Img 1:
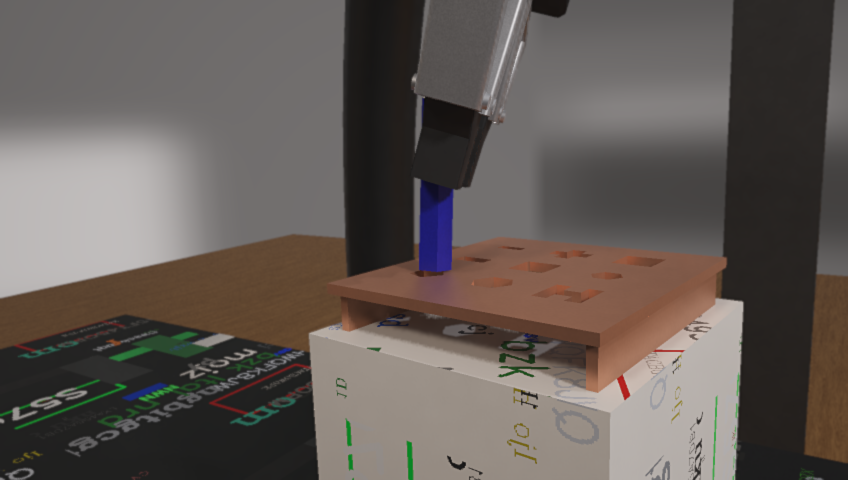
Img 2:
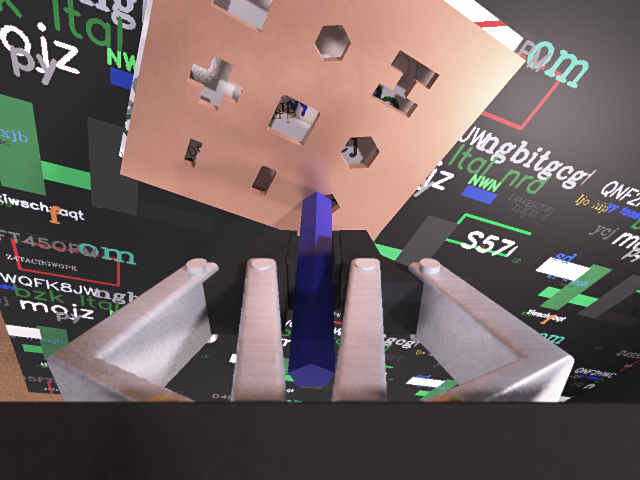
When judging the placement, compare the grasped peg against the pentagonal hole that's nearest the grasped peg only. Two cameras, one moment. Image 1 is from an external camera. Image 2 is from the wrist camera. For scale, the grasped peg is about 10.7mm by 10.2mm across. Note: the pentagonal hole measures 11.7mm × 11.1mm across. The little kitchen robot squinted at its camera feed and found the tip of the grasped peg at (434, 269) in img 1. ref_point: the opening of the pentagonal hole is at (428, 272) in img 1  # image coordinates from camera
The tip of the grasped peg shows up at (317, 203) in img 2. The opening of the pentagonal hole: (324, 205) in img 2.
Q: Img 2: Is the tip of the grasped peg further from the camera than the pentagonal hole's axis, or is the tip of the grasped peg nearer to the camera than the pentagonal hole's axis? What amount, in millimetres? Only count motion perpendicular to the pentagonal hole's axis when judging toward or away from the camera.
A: Nearer, 1.8 mm
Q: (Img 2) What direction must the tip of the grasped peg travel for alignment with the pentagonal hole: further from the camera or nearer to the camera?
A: Further
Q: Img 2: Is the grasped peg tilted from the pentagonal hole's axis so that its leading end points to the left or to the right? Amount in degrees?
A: Right, 4°
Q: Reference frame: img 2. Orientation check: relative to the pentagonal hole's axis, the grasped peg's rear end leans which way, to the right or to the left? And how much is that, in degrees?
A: Left, 4°
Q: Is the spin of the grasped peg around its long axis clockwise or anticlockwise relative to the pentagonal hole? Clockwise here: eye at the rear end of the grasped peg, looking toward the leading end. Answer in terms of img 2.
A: Anticlockwise
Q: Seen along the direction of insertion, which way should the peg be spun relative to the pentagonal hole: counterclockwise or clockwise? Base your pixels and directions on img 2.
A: It should be spun clockwise.
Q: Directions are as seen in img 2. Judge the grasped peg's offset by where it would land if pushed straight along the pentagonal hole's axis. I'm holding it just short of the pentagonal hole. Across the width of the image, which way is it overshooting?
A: To the left.
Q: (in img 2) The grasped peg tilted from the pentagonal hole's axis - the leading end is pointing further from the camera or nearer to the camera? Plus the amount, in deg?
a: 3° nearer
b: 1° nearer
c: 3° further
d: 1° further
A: c
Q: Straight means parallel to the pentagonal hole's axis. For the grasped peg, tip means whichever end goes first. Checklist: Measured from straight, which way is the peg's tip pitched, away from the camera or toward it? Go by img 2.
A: The tip is pitched 3° away from the camera.
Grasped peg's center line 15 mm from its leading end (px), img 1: (435, 223)
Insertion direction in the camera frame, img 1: [0.04, 0.98, 0.17]
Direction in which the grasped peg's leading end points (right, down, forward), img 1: [-0.02, 0.99, 0.10]
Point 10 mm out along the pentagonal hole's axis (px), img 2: (326, 222)
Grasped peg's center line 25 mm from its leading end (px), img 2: (315, 248)
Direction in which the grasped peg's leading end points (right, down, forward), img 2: [0.01, -0.65, 0.76]
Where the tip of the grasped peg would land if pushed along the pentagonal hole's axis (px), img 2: (317, 202)
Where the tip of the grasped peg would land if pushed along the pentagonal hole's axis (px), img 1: (434, 271)
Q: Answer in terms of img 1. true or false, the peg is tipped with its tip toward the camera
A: true
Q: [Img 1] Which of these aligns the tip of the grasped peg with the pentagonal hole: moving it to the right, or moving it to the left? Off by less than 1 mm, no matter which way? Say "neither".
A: Left
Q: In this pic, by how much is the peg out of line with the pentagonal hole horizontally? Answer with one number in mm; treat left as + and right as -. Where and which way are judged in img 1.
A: -2.1 mm
